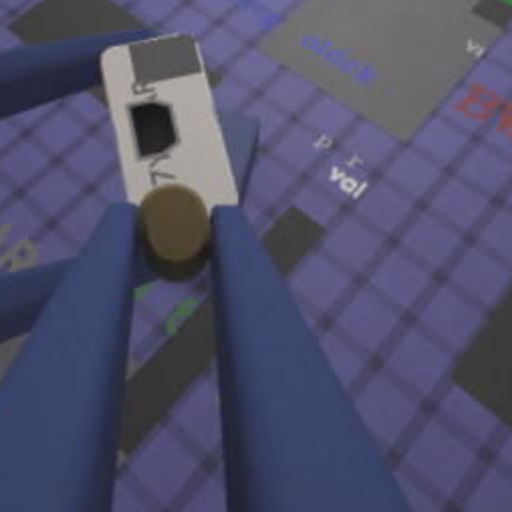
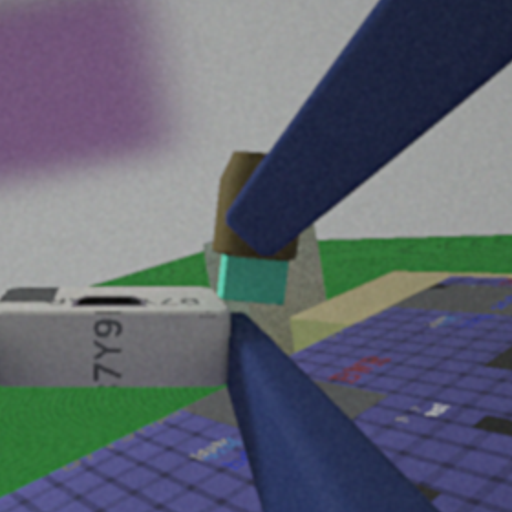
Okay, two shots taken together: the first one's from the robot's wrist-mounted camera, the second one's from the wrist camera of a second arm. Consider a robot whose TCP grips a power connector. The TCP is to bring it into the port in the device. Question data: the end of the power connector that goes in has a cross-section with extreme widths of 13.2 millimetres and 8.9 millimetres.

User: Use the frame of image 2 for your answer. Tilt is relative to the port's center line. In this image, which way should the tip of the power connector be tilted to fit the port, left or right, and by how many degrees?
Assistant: Right, 5 degrees

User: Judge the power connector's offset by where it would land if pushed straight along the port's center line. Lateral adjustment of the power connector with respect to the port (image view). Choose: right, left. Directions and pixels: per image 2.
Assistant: Left

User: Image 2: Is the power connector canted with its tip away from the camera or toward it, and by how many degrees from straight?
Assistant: Tip toward the camera, 2°

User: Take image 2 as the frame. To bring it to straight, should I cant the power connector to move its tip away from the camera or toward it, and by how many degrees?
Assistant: Tip away from the camera, 2°
